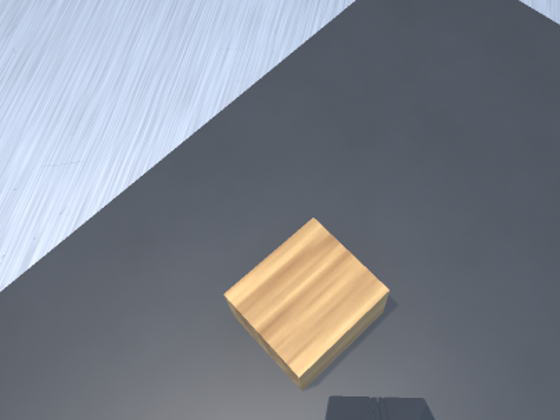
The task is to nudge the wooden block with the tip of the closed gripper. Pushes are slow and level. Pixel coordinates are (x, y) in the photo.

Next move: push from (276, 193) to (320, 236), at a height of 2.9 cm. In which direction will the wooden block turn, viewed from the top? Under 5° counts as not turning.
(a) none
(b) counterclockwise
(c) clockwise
c
